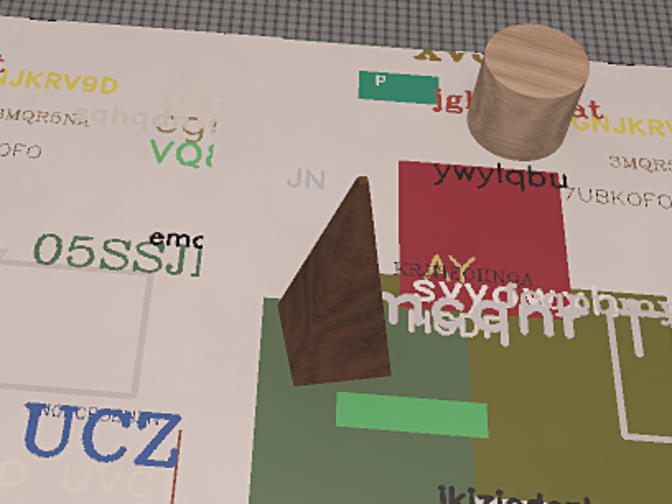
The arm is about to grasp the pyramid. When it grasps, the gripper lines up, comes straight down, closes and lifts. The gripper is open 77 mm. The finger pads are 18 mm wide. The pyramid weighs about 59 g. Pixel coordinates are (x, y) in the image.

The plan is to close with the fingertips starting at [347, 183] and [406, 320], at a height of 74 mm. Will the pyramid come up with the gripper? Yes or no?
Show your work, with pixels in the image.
Way in: clear.
The fingers overlap it by 44 mm from their tips.
Width at the pads: 21 mm
Once gripped, the pads press on it about 10° from head-on.
Weight: about 59 g
Center of mass: [340, 301], 6 mm horizontally from the middle of where it's gripped
The pads can hold that.
Answer: Yes
